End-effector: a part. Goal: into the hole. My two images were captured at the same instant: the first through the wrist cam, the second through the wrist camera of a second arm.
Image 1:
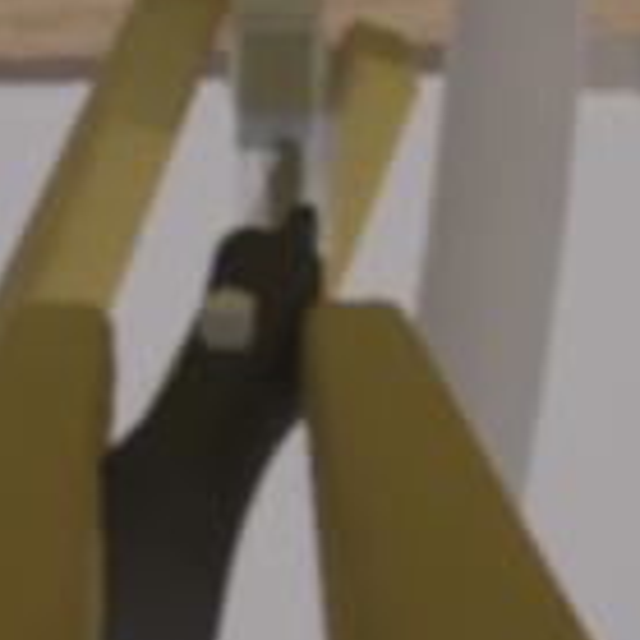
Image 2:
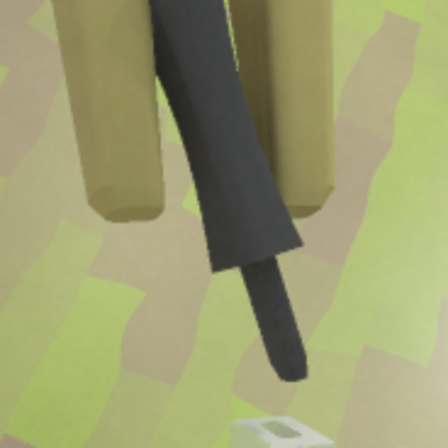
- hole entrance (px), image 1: [284, 188]
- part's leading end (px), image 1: [308, 237]
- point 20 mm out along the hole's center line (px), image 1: [297, 370]
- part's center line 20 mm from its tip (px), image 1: [236, 388]
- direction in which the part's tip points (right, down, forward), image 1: [0.22, -0.39, 0.89]
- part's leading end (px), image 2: [293, 379]
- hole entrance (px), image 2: [279, 429]
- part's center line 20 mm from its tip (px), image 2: [231, 180]
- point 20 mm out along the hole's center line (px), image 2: [277, 227]
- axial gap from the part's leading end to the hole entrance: 5.2 mm
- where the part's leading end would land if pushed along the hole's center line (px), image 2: [294, 429]
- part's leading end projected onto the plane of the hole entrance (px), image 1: [304, 194]
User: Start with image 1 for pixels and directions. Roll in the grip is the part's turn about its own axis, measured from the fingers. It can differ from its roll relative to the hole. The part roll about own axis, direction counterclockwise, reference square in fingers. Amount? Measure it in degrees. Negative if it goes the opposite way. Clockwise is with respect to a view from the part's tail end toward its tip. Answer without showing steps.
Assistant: -1
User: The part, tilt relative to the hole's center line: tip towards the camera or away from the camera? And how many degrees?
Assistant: 10 deg away
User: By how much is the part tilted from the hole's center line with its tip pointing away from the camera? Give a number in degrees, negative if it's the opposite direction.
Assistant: 10
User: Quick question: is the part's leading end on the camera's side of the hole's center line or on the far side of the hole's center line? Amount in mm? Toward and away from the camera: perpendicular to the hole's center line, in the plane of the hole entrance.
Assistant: 0.7 mm to the far side
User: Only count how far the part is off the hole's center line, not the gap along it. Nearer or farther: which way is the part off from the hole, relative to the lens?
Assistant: Farther
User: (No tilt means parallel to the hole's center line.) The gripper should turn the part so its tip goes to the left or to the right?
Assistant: So the tip goes to the left.
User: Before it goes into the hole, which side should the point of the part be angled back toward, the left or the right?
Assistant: It should be angled back toward the left.
